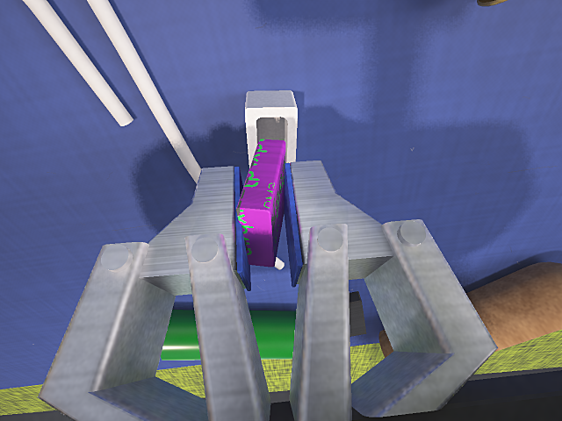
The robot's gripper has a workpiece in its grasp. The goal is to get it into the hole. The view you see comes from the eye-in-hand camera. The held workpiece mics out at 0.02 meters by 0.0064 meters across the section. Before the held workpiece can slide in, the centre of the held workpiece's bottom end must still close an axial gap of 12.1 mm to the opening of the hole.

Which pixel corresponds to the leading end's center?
[274, 172]

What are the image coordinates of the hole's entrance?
[272, 154]

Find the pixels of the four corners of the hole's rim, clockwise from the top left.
[254, 117], [287, 116], [286, 184], [258, 185]

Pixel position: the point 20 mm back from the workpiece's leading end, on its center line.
[259, 233]

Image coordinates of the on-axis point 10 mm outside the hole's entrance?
[273, 172]

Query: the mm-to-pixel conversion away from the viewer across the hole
3.0

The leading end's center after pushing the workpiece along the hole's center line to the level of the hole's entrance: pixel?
[272, 149]

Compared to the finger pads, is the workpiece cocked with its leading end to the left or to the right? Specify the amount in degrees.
Right, 13.3°

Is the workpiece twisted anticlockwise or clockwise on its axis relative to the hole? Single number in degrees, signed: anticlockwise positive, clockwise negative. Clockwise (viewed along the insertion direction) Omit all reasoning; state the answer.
1.4

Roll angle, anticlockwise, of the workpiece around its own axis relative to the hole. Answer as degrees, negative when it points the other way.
1.4

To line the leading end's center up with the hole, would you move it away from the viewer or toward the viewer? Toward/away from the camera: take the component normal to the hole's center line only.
Away

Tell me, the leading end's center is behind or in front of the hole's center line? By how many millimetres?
In front, 2 mm

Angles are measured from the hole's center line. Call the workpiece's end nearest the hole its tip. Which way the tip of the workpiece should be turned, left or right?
It should be turned to the left.

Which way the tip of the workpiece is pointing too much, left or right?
It points too much to the right.

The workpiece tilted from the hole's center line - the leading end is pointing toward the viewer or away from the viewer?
Toward
